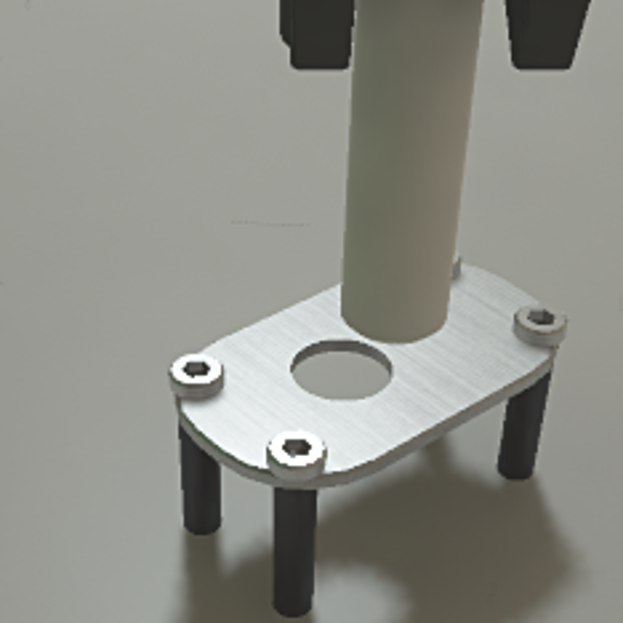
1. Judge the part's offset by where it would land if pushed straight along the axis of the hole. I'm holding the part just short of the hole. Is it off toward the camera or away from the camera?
It's off toward the camera.
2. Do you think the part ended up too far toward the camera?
Yes
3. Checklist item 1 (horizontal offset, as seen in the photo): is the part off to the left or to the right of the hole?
Right
